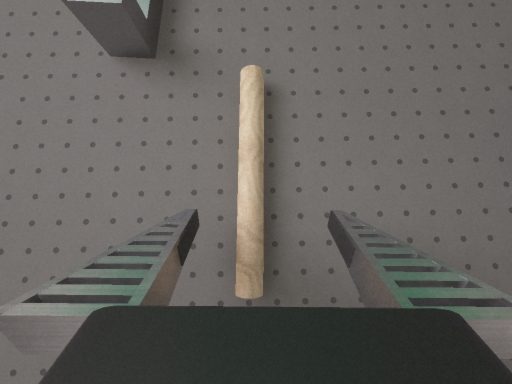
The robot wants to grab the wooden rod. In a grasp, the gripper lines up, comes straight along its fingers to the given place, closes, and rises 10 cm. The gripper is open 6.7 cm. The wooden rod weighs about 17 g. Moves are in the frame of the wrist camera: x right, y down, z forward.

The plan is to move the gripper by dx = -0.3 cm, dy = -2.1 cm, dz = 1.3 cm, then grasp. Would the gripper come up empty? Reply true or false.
true

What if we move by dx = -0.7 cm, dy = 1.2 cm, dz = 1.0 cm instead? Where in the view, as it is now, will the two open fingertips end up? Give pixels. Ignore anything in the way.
(190, 236) and (309, 238)

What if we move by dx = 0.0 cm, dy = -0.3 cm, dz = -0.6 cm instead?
(195, 213) and (332, 214)
